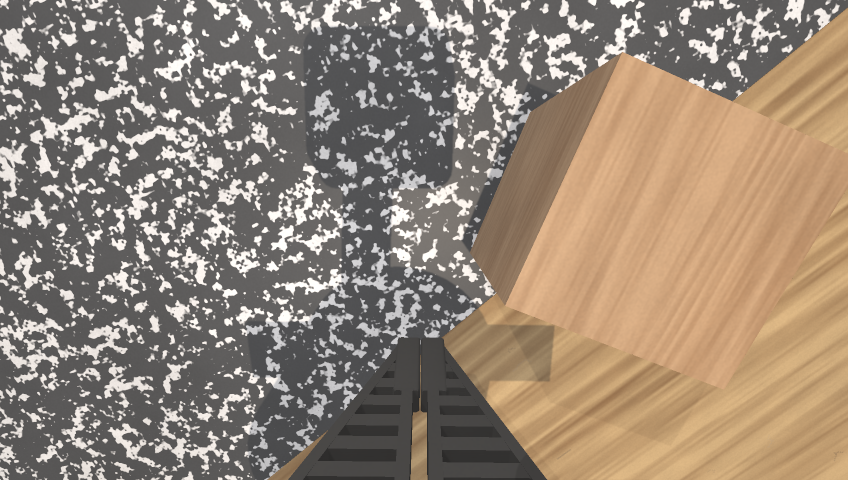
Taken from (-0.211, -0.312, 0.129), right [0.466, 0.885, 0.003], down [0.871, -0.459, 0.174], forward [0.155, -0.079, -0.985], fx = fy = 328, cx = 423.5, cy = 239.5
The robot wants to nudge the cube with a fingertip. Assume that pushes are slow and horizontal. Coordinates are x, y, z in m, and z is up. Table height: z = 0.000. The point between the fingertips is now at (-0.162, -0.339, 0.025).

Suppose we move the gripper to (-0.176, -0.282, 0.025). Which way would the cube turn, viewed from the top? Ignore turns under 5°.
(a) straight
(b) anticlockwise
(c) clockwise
c
